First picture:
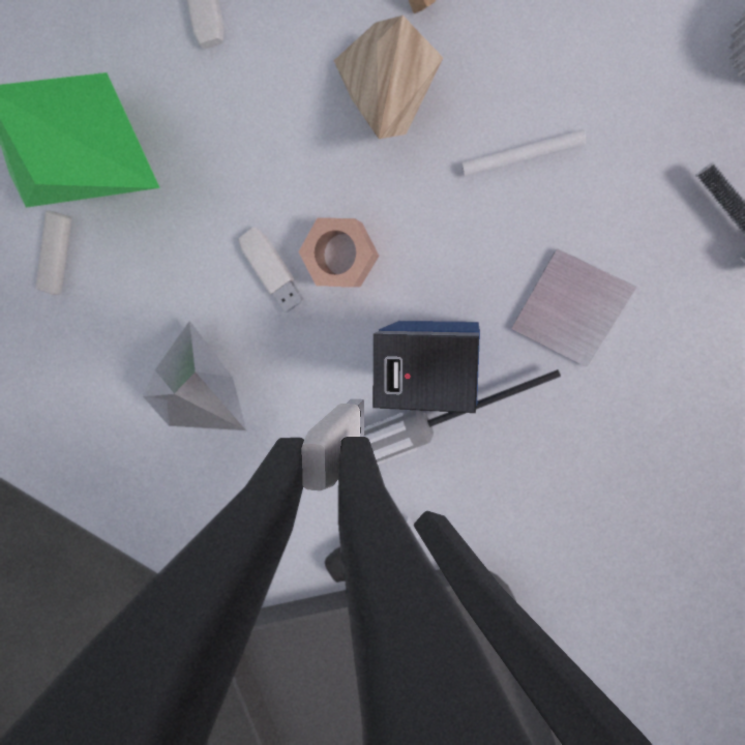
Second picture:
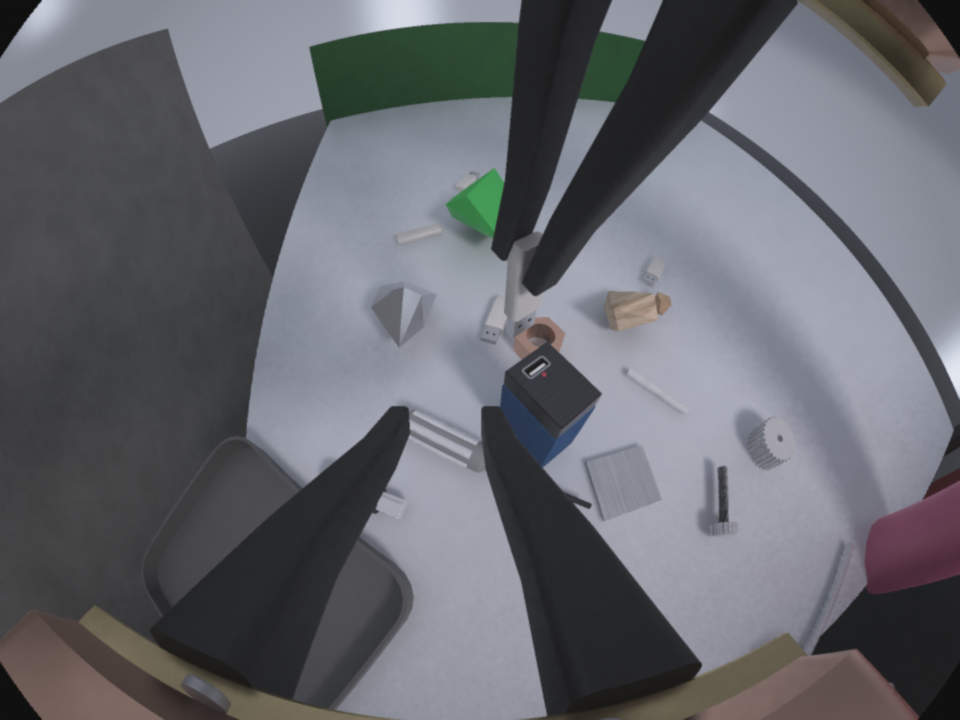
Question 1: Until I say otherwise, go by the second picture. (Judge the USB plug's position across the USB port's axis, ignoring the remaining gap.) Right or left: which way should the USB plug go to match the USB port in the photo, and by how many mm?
Right, 10 mm
